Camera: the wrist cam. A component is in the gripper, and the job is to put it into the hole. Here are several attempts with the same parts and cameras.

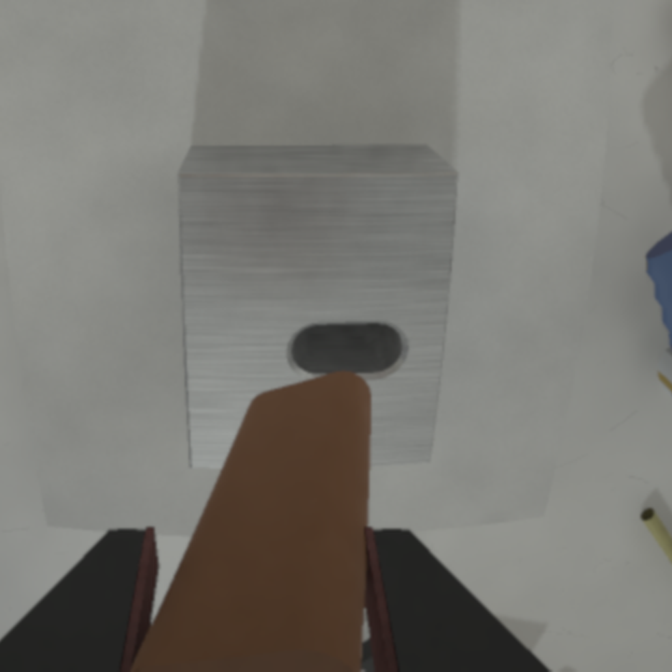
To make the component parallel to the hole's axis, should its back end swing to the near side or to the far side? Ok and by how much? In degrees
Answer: Far side, 9.3°

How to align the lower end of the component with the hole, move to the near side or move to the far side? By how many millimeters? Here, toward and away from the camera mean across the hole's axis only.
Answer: Far side, 8.8 mm

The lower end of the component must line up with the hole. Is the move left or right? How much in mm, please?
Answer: Right, 8.1 mm

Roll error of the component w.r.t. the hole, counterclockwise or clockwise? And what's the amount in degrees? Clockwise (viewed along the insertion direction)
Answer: Counterclockwise, 20.0°
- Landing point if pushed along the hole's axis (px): [298, 319]
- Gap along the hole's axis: 30.9 mm

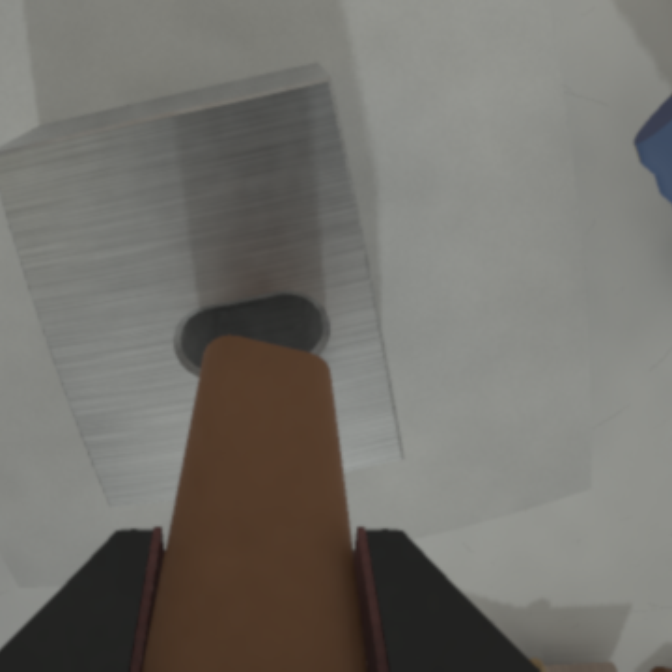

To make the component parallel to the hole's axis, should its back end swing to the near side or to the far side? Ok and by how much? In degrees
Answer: Near side, 1.9°

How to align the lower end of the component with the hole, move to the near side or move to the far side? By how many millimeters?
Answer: Near side, 3.5 mm

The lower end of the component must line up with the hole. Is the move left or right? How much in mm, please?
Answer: Left, 2.4 mm

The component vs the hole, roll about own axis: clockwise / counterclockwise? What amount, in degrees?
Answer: Clockwise, 27.2°
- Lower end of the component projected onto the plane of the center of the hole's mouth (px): [267, 358]
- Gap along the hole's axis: 3.4 mm

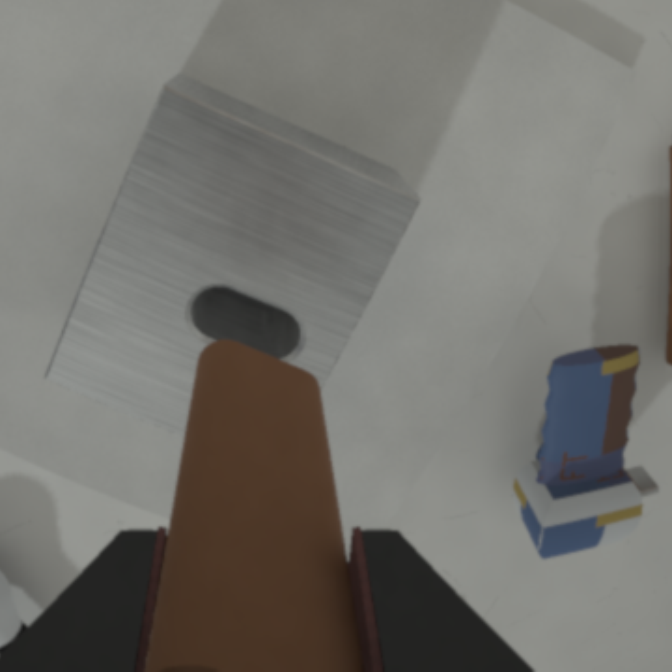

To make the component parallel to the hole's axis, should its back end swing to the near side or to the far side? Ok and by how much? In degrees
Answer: 0.0°

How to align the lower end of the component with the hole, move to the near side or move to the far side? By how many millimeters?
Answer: Far side, 4.9 mm

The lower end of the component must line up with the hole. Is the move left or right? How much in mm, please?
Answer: Left, 2.4 mm

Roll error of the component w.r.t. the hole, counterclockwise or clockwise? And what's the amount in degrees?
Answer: Clockwise, 1.2°
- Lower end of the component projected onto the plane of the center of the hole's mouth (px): [259, 302]
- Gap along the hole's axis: 29.4 mm

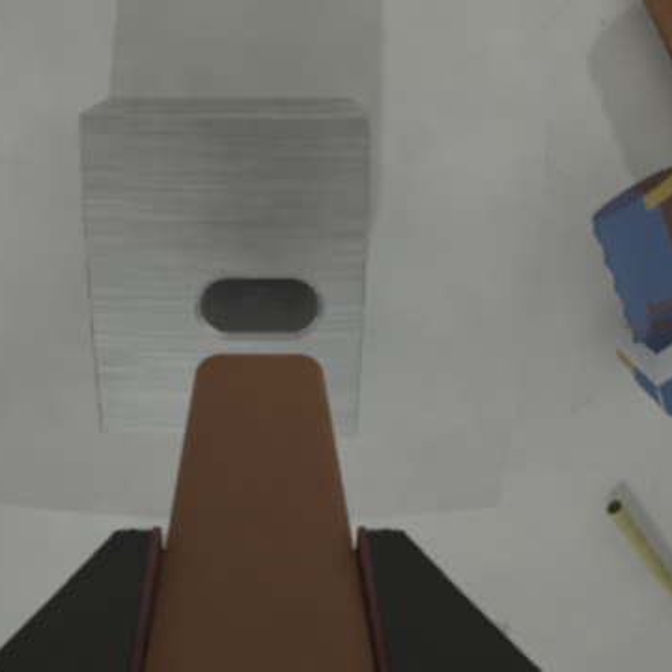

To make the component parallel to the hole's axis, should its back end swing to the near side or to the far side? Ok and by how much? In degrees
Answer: 0.0°

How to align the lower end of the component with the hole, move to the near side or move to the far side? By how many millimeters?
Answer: 0.0 mm

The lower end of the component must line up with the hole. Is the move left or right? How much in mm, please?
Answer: 0.0 mm

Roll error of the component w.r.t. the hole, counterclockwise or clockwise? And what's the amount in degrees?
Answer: 0.0°
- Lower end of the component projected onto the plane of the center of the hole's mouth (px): [259, 308]
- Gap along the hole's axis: 26.6 mm

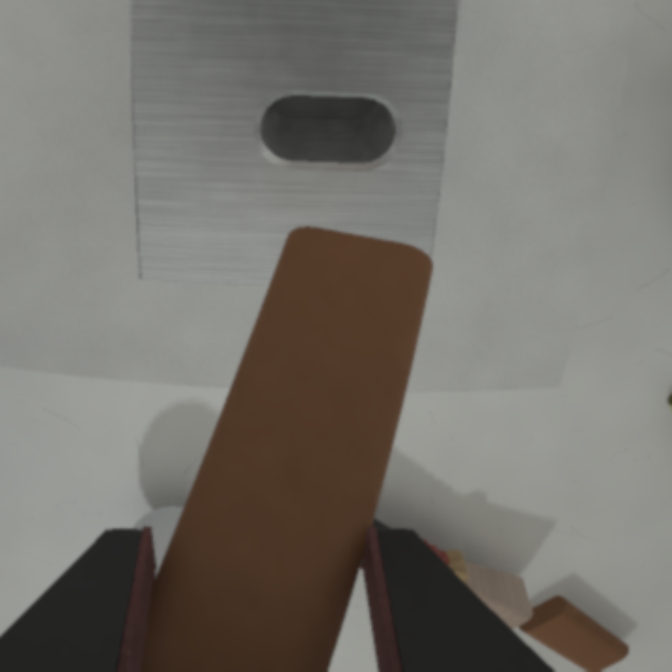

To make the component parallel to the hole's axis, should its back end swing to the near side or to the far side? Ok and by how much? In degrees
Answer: Near side, 25.0°

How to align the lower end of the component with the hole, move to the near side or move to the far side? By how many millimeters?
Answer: Near side, 7.8 mm

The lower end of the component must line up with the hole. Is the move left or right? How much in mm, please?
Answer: Left, 1.4 mm

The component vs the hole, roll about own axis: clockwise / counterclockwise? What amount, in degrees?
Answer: Counterclockwise, 1.4°
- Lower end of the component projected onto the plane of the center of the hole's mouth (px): [345, 175]
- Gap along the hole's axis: 27.5 mm

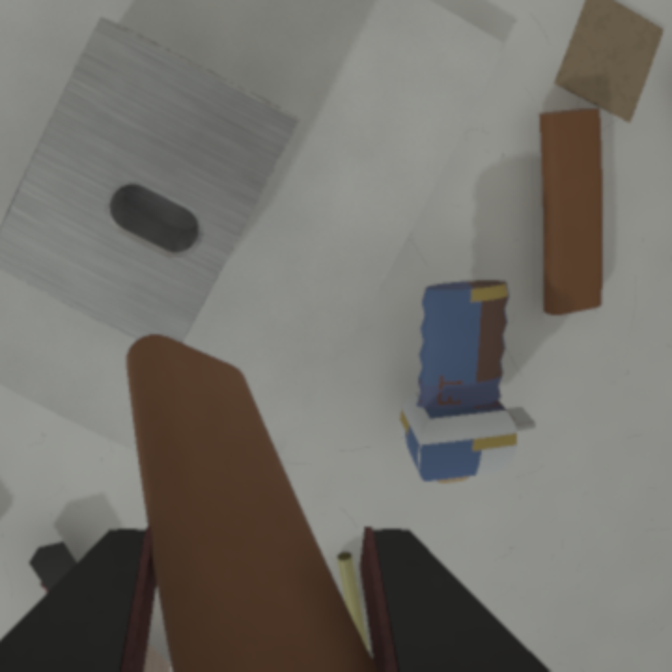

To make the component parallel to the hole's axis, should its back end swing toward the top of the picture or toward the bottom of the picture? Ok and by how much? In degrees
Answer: Up, 6.0°

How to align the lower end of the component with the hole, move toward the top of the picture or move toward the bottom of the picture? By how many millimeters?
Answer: Up, 10.1 mm

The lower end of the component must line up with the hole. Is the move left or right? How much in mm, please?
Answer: Left, 11.0 mm

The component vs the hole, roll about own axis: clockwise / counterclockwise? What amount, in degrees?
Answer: Clockwise, 3.4°
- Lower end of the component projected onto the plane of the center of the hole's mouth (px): [202, 262]

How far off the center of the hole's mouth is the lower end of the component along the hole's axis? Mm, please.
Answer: Hard to tell when looking along the axis: probably 56 to 74 mm. A side view would settle it.

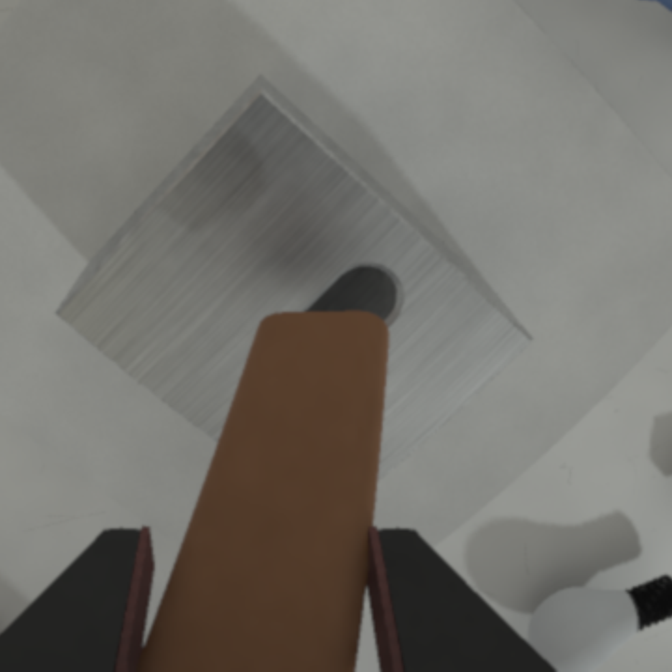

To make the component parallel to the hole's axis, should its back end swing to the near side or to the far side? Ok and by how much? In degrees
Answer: Near side, 8.7°

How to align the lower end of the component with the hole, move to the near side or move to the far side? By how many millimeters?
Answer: Far side, 5.2 mm

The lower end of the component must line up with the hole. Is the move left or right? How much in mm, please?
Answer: Right, 3.3 mm

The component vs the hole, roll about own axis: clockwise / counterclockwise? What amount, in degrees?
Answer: Clockwise, 40.8°
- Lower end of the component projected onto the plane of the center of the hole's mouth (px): [315, 298]
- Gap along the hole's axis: 14.0 mm
